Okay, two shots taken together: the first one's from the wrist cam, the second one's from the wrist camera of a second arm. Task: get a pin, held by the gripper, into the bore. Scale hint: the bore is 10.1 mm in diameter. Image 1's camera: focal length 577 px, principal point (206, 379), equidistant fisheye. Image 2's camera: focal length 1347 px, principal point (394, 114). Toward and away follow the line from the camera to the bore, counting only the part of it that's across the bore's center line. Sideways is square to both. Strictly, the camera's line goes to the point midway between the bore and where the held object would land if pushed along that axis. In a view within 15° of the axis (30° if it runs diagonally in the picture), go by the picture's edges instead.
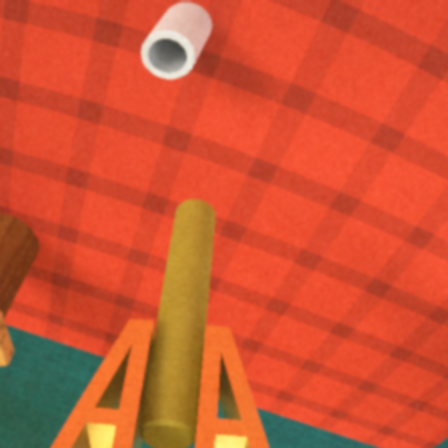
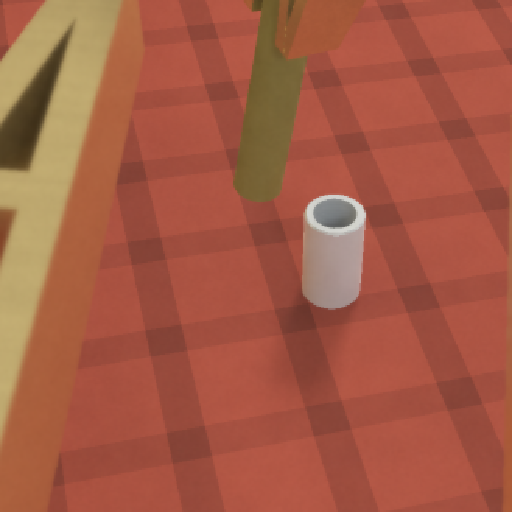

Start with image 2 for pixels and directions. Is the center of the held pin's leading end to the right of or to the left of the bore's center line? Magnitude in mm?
left, 16.7 mm

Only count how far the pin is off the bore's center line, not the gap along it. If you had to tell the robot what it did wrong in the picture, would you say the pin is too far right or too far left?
I'd say it's too far left.

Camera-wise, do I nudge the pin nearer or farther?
farther

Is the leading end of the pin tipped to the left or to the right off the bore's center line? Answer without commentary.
left

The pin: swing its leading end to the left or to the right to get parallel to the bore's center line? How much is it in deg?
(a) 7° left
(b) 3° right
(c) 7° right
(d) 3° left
c

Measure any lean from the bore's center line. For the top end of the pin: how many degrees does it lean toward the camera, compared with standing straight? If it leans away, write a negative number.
+4°

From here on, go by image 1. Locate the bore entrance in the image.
(167, 56)

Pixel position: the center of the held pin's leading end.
(195, 213)

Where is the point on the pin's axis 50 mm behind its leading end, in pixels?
(174, 379)

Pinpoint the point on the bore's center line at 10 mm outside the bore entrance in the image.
(157, 72)

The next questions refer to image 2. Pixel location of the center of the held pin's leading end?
(257, 187)

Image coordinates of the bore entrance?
(335, 213)

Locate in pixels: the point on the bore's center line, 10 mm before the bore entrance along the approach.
(337, 179)

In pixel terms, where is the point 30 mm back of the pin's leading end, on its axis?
(277, 72)

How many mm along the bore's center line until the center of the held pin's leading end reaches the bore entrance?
29.1 mm

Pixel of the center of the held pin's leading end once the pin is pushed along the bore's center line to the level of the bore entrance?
(256, 291)

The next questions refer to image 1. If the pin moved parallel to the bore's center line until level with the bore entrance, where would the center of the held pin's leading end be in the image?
(216, 148)
